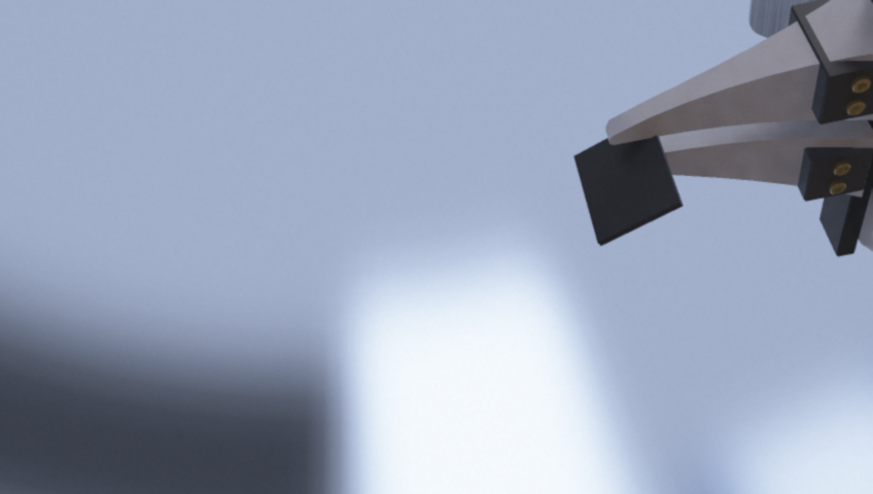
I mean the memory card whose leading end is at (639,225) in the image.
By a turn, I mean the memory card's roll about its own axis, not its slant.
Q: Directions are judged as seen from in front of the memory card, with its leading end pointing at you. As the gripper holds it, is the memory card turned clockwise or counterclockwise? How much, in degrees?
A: Counterclockwise, 25°
